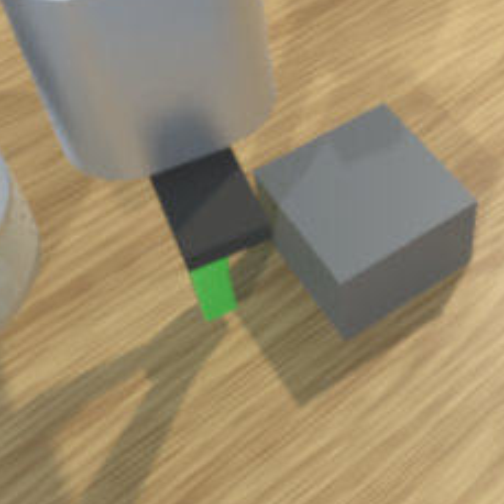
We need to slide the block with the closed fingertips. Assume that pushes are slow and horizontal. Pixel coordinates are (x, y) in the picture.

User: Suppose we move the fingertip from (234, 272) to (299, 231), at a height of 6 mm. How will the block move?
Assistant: It slides, and turns clockwise by about 15° (seen from above).
